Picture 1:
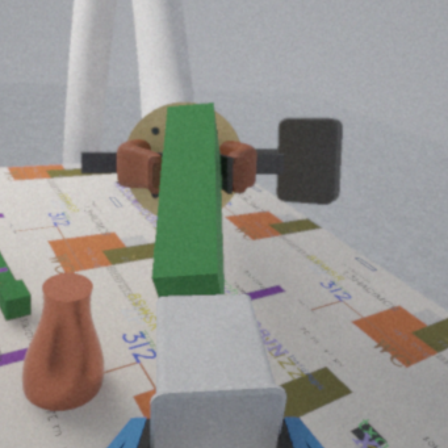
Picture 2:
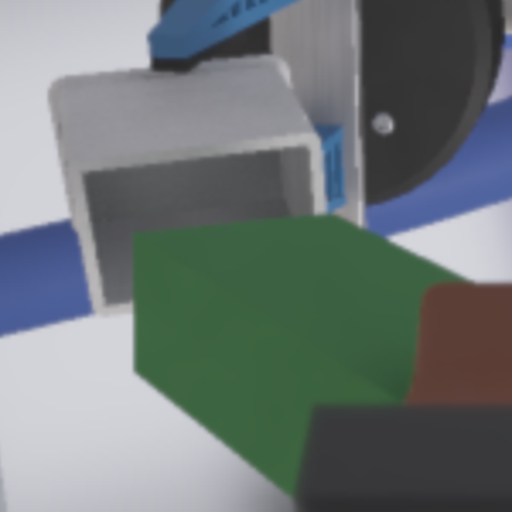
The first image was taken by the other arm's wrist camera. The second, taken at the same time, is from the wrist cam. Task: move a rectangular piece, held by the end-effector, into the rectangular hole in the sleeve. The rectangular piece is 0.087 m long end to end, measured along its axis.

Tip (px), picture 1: (191, 303)
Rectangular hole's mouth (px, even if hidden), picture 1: (201, 347)
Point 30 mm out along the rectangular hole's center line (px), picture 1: (193, 285)
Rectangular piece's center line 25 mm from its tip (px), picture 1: (192, 241)
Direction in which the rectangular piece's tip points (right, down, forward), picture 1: [0.01, 0.72, -0.69]
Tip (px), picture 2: (235, 289)
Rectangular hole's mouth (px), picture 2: (206, 226)
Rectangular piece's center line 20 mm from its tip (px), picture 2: (309, 335)
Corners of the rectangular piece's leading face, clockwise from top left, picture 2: (132, 232), (332, 212), (325, 338), (132, 371)
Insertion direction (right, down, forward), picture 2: [-0.31, -0.51, 0.80]
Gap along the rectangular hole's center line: 18.7 mm
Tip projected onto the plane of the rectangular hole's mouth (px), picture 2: (216, 234)
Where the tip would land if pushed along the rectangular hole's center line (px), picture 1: (195, 344)
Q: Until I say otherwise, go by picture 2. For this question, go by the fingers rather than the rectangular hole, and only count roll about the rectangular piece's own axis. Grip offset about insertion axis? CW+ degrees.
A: +11.0°
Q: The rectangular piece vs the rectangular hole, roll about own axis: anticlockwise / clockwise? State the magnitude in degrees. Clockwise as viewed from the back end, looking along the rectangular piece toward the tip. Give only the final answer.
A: 10.2 degrees clockwise
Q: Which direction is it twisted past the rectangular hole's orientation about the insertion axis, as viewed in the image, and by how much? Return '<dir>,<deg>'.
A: clockwise,10.2
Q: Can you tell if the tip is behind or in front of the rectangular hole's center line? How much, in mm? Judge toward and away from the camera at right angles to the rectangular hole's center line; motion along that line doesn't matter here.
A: 1.9 mm behind
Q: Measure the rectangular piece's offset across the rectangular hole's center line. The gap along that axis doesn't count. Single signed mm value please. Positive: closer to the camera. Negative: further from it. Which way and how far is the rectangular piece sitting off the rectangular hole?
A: -1.9
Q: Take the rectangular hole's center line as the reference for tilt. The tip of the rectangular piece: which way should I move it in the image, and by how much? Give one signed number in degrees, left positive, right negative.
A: -21.1°
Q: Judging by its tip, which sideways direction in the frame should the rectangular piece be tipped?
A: Right
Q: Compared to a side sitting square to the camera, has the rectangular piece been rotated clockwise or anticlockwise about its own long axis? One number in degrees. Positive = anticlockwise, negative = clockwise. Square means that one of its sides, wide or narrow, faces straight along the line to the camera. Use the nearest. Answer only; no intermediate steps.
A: +34.9
